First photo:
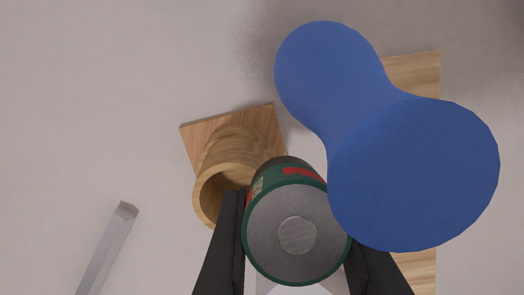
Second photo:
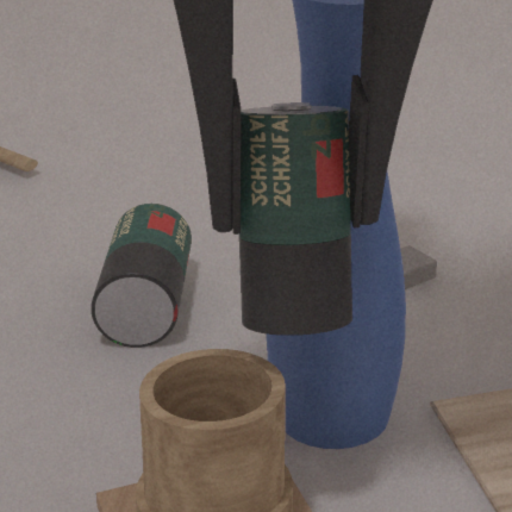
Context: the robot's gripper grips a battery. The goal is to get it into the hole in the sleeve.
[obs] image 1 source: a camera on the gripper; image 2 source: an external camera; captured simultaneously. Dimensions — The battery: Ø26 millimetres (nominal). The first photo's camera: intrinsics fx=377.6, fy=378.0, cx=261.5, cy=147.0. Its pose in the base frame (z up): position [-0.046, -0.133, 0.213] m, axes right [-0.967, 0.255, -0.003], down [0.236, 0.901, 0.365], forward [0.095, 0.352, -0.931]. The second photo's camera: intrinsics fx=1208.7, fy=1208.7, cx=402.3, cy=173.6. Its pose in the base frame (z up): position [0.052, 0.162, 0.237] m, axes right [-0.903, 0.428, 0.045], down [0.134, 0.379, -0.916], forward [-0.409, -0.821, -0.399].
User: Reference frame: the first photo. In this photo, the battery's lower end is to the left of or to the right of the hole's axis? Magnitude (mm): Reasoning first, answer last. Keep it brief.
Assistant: Tip at (285, 190), hole at (232, 200)
Gap along the axis ≈ 10.1 mm
Pushed straight in, it lands at (284, 178)
Its miss has a component of 50.8 px to the right
Scale that way ≈ 2.54 px/mm
Offset = 50.8 / 2.54 = 20.0 mm
=> right, 20.0 mm
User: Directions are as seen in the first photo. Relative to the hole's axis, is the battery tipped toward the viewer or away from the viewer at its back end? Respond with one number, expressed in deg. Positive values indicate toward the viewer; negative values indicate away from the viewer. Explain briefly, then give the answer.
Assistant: If it were straight, the battery would be seen about 28° from end-on
It's seen about 12° from end-on
Its back end leans 28 - 12 = 16° toward the viewer, so its tip points away from the viewer
=> +16
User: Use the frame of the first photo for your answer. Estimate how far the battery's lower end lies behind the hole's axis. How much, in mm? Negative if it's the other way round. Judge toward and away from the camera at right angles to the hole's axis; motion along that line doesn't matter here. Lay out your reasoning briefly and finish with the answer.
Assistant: The first photo: tip at (285, 190), hole at (232, 200)
The second photo: tip at (297, 321), hole at (212, 387)
Let g be the gap along the axis, d the offset away from the first photo's camera, and s the offset to the right in the first photo
s ≈ 20.0 mm
In the first photo it looks -6.1 mm out along the axis: 0.49 g + 0.86 d - 0.12 s = -6.1
In the second photo it looks 14.1 mm out along the axis: 0.83 g - 0.55 d = 14.1
Solving: g = 10.3 mm, d = -10.1 mm
=> -10.1
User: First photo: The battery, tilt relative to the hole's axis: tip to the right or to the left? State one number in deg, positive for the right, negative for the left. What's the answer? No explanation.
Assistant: +1
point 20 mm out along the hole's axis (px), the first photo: (228, 228)
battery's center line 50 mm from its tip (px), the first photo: (296, 233)
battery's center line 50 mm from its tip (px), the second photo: (291, 109)
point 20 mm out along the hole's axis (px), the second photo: (211, 310)
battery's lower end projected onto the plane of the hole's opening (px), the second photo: (297, 358)
